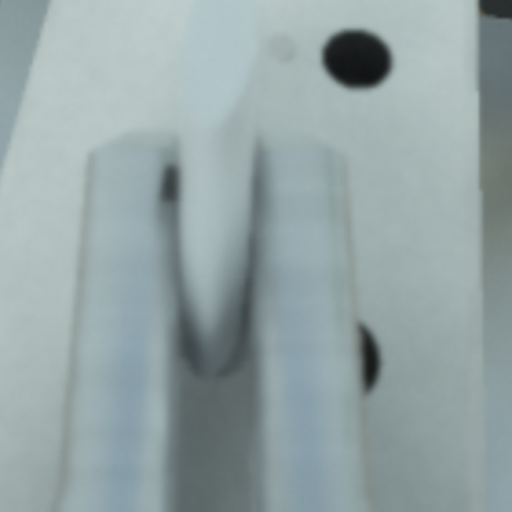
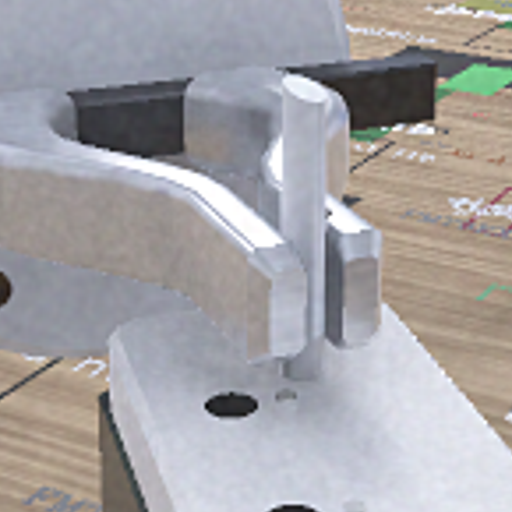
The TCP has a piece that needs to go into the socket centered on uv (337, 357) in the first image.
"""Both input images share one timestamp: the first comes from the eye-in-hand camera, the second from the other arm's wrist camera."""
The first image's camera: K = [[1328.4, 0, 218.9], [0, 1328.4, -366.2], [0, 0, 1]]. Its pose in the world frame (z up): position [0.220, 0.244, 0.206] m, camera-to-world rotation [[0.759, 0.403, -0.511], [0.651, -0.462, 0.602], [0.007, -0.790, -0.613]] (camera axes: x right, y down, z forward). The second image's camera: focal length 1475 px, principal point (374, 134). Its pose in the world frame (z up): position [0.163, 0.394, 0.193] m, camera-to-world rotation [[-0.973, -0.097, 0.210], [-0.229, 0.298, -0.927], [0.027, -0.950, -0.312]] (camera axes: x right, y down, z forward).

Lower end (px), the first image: (215, 339)
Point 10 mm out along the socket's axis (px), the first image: (349, 272)
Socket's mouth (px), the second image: (231, 405)
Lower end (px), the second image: (301, 371)
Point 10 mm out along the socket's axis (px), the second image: (231, 308)
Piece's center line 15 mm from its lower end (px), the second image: (302, 226)
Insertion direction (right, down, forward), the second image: [-0.03, 0.95, 0.31]
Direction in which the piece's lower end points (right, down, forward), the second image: [-0.03, 0.95, 0.31]
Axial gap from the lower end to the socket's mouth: 2 mm
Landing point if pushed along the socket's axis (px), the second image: (301, 390)
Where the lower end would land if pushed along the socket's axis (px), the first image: (214, 355)
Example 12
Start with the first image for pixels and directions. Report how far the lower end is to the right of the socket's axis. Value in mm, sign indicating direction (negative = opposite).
-7
